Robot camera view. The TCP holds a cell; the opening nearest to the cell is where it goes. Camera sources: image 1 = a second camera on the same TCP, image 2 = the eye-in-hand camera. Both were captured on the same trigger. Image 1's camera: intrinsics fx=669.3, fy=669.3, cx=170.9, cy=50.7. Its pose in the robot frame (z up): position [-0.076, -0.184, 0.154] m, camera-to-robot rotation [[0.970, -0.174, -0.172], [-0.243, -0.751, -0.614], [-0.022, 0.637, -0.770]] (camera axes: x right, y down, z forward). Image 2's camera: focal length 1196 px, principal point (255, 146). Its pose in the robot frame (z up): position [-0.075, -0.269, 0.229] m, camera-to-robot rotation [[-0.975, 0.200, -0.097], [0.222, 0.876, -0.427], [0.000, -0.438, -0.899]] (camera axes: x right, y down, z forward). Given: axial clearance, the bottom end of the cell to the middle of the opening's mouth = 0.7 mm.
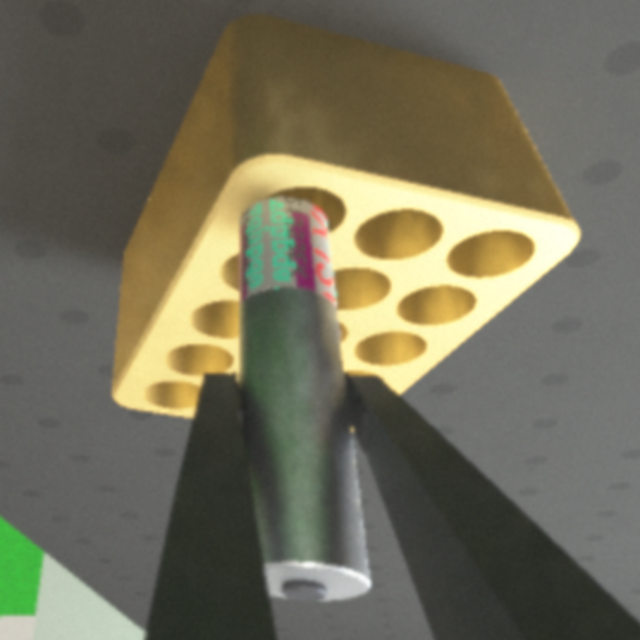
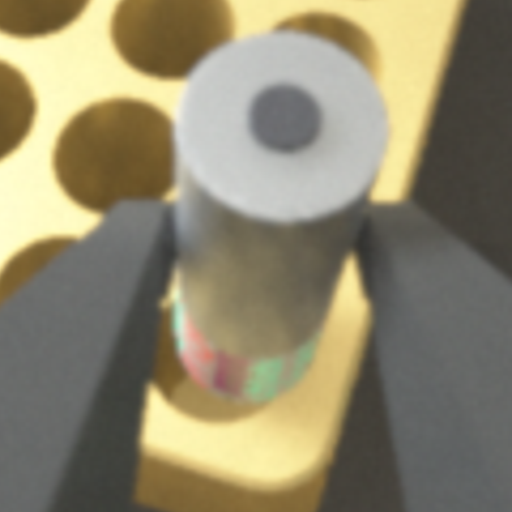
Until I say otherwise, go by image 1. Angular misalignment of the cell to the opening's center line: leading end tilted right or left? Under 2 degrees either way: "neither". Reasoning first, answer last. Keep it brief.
Leading end at (282, 223)
50 mm back along its center line: (295, 449)
If it were straight, that would be at (310, 450)
The difference has a component of 15.0 px left
At about 5.47 px/mm, that's 15.0 / 5.47 = 2.7 mm
Its back end leans asin(2.7 / 50) = 3° that way, so its leading end points right
Answer: Right
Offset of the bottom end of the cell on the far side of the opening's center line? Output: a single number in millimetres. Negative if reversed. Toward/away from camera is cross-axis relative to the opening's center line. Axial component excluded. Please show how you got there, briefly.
Image 1: leading end at (282, 223), opening at (301, 215)
Image 2: leading end at (247, 334), opening at (218, 351)
Let g be the gap along the axis, d the offset away from image 1's camera, and s the offset to the right in image 1
s ≈ -4.7 mm
In image 1 it looks 1.5 mm out along the axis: 0.81 g + 0.59 d + 0.01 s = 1.5
In image 2 it looks 2.1 mm out along the axis: 0.28 g + 0.96 d - 0.07 s = 2.1
Solving: g = 0.7 mm, d = 1.6 mm
Answer: +1.6
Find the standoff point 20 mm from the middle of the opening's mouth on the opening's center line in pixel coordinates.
(312, 291)
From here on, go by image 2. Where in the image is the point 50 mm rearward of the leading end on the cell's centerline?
(270, 202)
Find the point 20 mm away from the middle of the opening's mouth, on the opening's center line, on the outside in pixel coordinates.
(214, 309)
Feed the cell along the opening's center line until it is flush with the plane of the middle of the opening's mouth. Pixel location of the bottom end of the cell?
(247, 336)
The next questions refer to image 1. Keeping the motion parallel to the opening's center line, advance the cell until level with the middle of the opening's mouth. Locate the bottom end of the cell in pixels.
(282, 221)
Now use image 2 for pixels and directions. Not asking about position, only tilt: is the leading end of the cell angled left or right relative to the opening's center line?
Left
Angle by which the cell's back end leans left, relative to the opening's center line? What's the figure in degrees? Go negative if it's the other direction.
-3
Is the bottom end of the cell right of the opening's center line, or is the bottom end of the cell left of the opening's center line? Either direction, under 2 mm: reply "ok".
Right
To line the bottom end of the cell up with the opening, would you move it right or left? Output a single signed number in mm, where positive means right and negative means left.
-4.5
